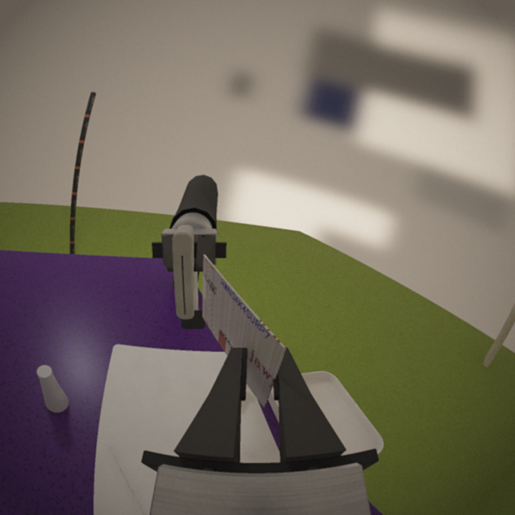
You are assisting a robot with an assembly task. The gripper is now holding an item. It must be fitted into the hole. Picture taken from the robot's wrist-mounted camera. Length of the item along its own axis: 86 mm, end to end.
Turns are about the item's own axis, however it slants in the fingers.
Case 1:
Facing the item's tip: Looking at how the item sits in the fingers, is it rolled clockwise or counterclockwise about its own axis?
Counterclockwise

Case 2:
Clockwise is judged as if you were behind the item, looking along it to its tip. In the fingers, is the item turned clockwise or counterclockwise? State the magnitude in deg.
10° clockwise

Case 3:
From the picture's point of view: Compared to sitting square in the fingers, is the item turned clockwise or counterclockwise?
Clockwise
